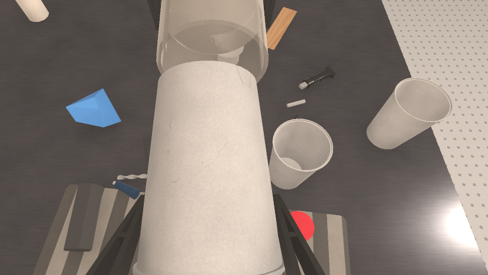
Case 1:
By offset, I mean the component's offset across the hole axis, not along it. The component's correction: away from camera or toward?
Away from the camera.
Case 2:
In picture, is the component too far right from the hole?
No
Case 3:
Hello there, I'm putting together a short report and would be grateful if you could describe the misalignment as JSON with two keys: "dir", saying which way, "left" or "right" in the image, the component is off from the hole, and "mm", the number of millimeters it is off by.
{"dir": "left", "mm": 3}
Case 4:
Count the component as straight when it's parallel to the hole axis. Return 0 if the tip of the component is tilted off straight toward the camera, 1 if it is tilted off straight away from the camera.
0
